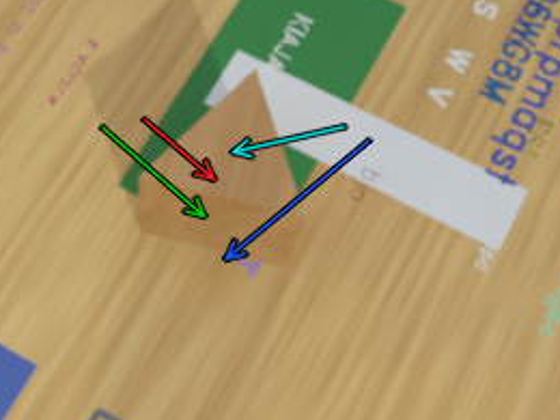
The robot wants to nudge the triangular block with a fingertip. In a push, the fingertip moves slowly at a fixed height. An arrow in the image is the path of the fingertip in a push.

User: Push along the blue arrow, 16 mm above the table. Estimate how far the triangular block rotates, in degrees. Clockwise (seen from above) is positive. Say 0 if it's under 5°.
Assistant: 53
